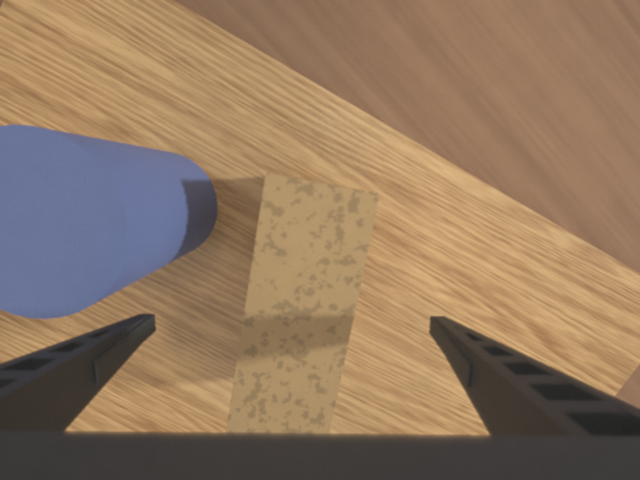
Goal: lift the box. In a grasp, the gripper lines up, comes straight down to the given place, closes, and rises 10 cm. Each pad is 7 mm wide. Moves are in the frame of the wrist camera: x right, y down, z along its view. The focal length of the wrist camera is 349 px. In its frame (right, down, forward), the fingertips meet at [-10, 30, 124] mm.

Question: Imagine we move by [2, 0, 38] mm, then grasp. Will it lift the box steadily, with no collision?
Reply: Yes
